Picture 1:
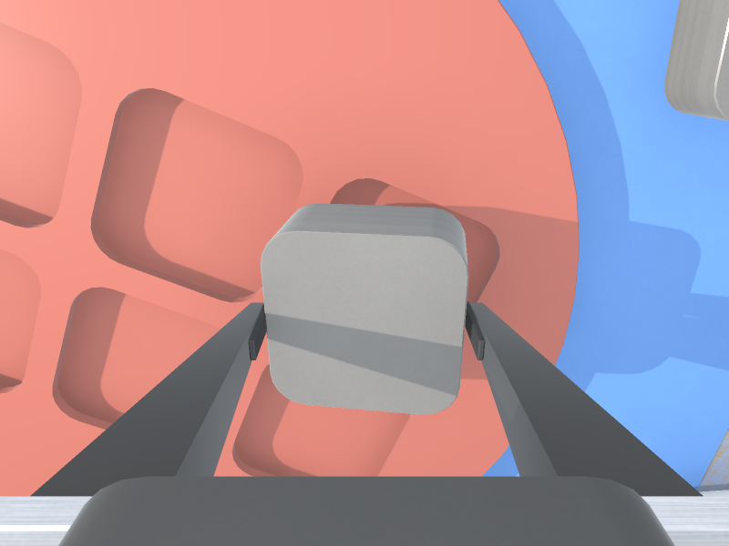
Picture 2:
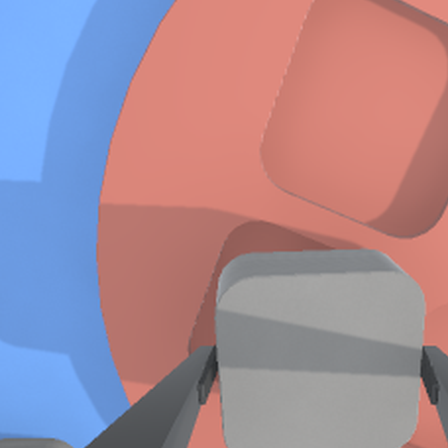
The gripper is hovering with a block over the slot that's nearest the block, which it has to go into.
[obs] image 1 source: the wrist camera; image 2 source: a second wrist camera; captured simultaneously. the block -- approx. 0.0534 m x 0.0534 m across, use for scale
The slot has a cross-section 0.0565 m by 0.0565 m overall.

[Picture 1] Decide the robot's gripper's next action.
Swing the block's rear end 8° right, pivoting on its leading end. Twist it 23° clockwise, as seen from its rear end. Shift the block 6.4 mm right and 1.2 mm to the far side. Then guide it straight in.
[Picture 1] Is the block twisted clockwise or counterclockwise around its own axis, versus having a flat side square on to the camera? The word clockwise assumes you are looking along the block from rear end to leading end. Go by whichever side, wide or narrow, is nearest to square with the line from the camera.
Counterclockwise
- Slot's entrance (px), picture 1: (393,280)
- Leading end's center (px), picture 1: (374,288)
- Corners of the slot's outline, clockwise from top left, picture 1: (345,166), (513,236), (435,378), (282,322)
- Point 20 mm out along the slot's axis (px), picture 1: (397,307)
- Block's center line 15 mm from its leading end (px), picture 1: (367,310)
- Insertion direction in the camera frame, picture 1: [0.00, -0.37, 0.93]
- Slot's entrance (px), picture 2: (290,325)
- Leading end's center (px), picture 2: (310,336)
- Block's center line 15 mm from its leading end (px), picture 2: (317,356)
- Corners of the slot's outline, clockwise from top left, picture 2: (236,208), (410,279), (337,424), (178,368)
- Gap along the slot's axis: 7.5 mm
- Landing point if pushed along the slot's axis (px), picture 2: (310,327)
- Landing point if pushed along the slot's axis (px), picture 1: (373,279)
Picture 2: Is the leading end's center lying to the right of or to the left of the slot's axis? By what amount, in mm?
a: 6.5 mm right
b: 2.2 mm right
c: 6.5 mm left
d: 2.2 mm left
a
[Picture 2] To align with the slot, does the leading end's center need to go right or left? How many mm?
6.5 mm left
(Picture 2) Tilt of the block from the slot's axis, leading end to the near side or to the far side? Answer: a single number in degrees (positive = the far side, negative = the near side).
2
